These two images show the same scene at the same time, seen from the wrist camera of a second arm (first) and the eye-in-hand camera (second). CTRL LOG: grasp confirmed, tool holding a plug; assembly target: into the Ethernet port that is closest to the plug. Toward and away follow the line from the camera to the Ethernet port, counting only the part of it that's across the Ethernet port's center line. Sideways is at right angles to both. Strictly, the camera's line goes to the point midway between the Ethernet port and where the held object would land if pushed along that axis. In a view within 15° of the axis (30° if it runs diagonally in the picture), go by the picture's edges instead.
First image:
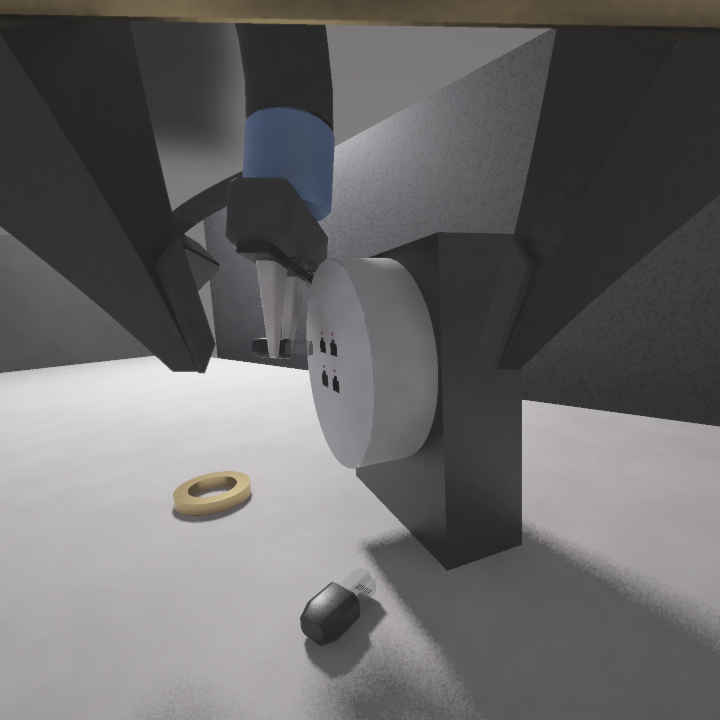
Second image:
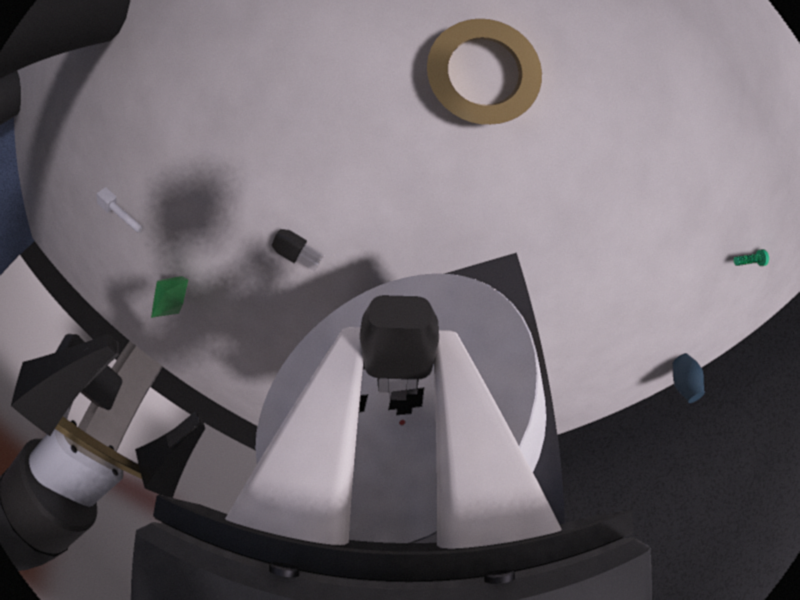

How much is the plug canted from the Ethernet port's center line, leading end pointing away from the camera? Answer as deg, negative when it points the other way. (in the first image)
-28

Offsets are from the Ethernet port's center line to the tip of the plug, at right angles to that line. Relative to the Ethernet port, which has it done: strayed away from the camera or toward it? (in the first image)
away

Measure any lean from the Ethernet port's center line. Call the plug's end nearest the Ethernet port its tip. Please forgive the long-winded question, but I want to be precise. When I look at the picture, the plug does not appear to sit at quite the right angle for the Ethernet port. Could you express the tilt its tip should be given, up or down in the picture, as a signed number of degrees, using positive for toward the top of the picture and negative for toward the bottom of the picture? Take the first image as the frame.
+8°

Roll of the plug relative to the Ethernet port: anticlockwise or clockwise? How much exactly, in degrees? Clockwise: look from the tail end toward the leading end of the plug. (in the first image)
5° anticlockwise

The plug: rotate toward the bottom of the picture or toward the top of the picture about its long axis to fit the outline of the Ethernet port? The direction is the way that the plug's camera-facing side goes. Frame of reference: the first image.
down
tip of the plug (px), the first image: (310, 349)
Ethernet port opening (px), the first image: (322, 346)
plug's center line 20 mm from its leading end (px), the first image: (279, 348)
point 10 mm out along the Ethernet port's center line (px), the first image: (307, 348)
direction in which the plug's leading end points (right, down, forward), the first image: [0.99, 0.05, -0.12]
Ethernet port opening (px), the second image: (406, 398)
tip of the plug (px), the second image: (397, 383)
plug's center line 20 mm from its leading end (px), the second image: (399, 349)
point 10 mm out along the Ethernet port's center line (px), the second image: (391, 383)
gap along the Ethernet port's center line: 8 mm
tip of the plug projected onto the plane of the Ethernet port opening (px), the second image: (408, 395)
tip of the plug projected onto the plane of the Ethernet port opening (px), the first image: (322, 348)

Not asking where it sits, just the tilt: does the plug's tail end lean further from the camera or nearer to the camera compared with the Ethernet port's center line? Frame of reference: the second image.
nearer

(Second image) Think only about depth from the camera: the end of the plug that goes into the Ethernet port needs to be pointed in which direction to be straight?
Toward the camera
